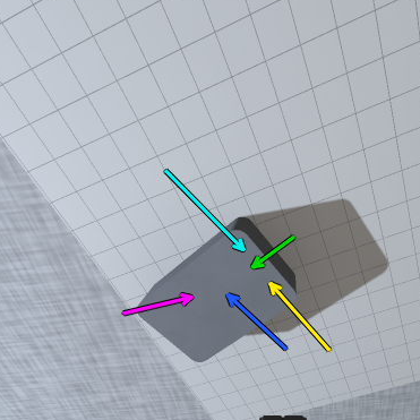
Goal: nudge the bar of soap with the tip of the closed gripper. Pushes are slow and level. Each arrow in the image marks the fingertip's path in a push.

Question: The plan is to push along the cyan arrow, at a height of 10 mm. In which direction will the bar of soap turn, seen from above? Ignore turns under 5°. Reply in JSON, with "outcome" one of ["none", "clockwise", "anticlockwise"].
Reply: {"outcome": "clockwise"}
